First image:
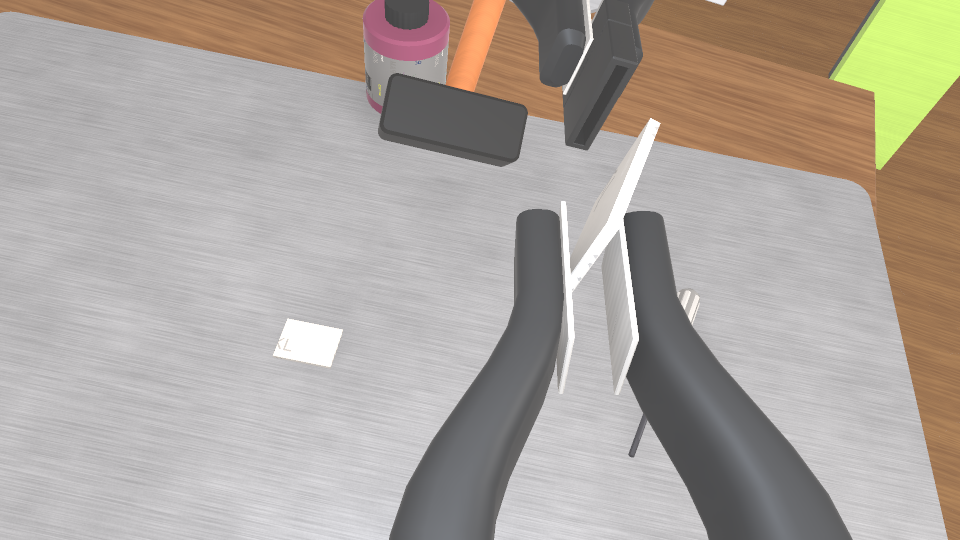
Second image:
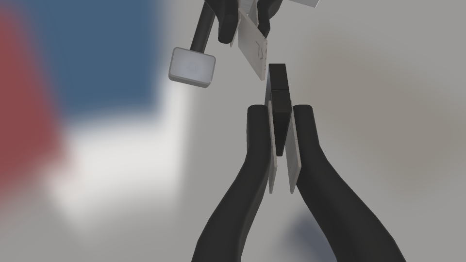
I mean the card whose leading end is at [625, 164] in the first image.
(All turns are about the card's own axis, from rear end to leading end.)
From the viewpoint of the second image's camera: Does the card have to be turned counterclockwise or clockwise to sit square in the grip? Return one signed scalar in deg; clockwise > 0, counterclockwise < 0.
18.9

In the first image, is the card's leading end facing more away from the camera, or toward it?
Away

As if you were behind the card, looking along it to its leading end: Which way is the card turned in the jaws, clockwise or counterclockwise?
Clockwise

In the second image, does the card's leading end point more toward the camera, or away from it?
Toward
